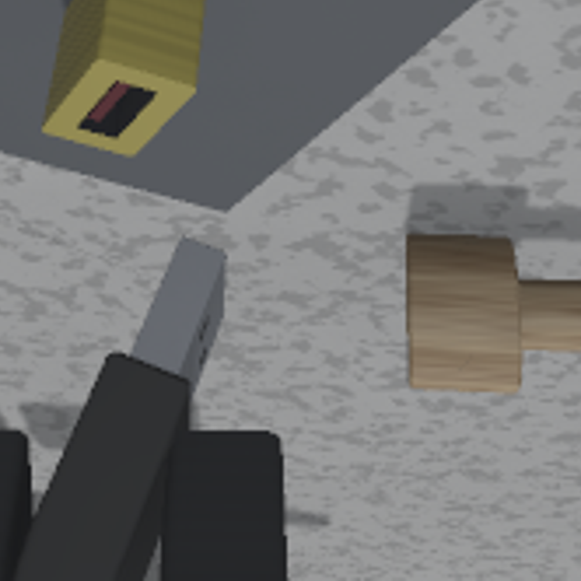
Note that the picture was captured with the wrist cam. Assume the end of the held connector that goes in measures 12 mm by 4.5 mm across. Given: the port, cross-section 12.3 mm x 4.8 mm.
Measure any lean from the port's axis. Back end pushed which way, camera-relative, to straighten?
Away from the camera.
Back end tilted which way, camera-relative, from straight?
Toward the camera.
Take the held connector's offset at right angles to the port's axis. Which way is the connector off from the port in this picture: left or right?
right
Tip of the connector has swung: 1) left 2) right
2
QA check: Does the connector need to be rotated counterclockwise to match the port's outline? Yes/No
No
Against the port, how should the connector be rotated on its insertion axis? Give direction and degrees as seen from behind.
Clockwise 25°
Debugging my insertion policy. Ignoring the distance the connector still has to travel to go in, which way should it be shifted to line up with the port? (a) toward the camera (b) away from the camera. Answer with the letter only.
b
